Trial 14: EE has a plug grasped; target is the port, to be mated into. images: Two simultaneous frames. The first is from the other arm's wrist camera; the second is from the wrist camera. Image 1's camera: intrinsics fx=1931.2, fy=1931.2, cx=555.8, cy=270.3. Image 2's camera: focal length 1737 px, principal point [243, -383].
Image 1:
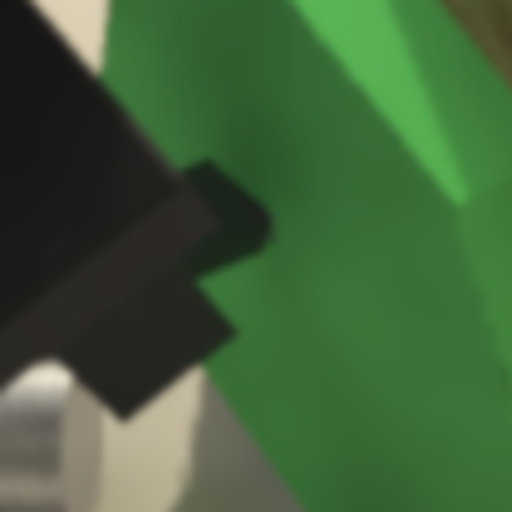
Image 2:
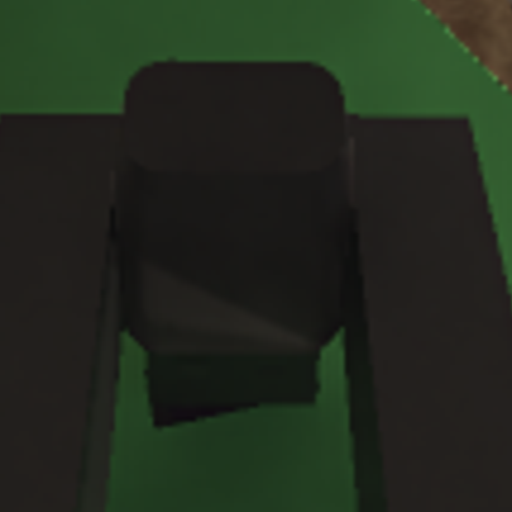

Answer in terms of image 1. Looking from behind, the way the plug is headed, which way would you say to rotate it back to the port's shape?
Counterclockwise.
